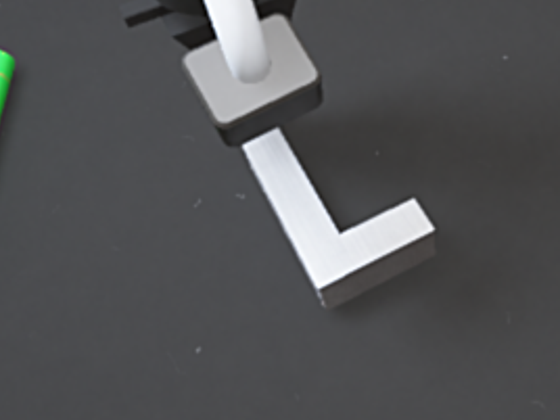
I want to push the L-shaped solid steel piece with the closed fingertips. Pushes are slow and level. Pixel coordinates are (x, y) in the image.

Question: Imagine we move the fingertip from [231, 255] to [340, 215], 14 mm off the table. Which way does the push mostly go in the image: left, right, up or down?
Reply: right

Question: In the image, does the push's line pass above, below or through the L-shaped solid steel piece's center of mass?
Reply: Through it

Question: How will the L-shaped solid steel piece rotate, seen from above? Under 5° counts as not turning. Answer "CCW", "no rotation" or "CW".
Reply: no rotation
